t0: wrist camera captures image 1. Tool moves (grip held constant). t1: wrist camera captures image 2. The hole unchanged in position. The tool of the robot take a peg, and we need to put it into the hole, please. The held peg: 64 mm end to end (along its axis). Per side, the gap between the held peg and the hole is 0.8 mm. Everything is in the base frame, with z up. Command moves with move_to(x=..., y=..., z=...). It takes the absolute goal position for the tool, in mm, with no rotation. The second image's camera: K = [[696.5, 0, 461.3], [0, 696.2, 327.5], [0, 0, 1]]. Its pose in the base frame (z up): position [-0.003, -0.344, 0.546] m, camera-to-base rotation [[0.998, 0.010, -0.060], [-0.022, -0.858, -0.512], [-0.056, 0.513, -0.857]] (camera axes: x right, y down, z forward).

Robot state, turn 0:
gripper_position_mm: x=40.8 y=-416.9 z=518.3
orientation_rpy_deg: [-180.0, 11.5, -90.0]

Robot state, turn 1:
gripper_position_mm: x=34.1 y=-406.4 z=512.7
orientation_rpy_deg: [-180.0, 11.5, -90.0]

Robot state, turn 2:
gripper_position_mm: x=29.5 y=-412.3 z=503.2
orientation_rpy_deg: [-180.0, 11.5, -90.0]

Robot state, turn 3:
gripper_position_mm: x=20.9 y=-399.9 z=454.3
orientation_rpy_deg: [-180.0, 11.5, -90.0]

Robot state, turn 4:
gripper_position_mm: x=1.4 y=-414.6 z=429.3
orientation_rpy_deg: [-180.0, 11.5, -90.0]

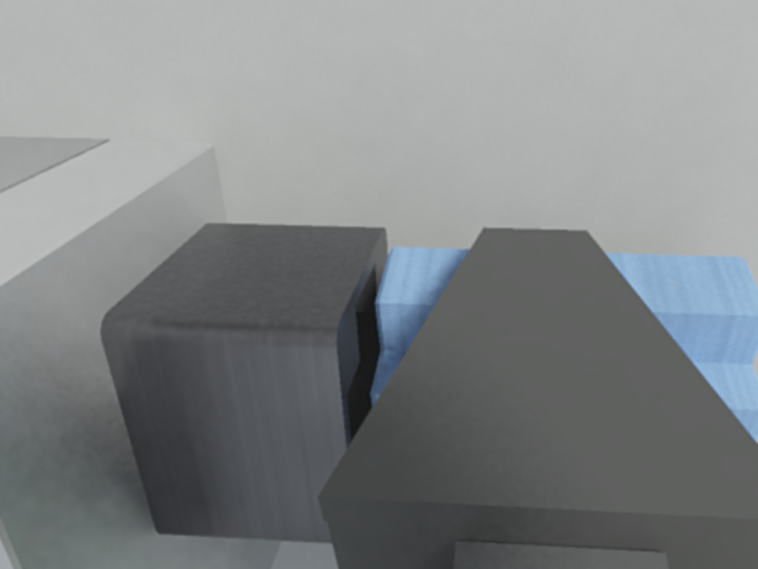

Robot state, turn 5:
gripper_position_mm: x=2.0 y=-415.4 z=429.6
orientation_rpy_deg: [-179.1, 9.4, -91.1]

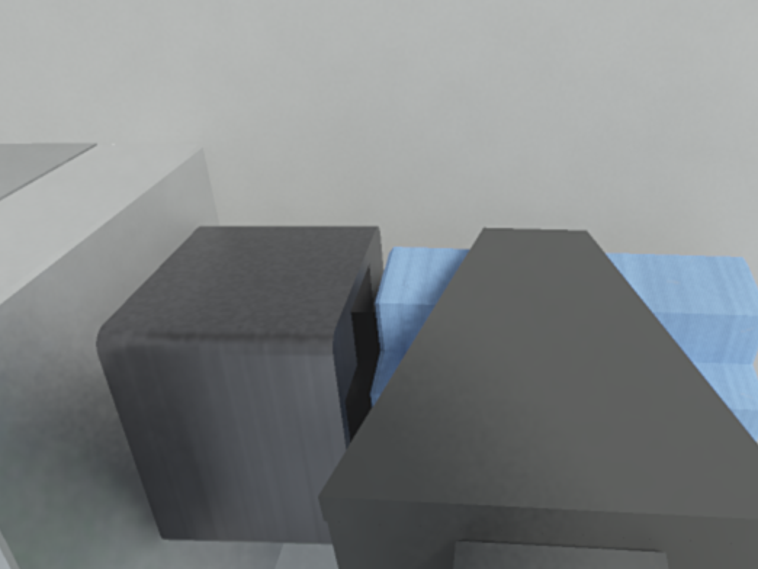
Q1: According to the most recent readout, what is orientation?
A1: [-179.1, 9.4, -91.1]
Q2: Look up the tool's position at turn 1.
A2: x=34.1 y=-406.4 z=512.7
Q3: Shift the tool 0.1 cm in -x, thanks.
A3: move_to(x=1.0, y=-415.4, z=429.6)
